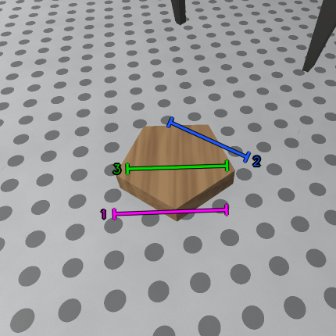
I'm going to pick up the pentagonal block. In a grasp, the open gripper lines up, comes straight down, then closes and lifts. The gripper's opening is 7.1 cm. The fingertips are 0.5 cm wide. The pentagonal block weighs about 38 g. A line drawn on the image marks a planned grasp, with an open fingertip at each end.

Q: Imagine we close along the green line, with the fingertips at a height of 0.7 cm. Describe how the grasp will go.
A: A finger hits the pentagonal block on the way in.
